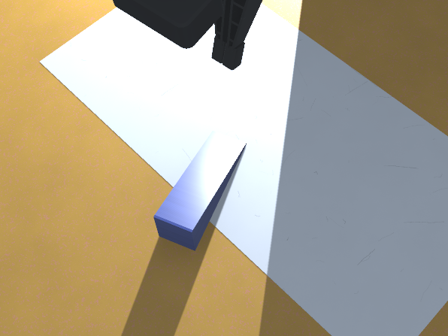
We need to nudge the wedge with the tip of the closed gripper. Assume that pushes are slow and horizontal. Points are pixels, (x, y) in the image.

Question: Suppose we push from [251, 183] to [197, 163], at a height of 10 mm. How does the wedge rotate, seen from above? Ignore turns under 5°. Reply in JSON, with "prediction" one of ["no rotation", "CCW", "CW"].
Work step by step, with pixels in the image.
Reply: In the image, it goes mostly left.
The center of mass is at [195, 196].
The push's line passes above the center of mass.
Pushing left, above the center of mass, turns it counterclockwise.
Answer: {"prediction": "CCW"}
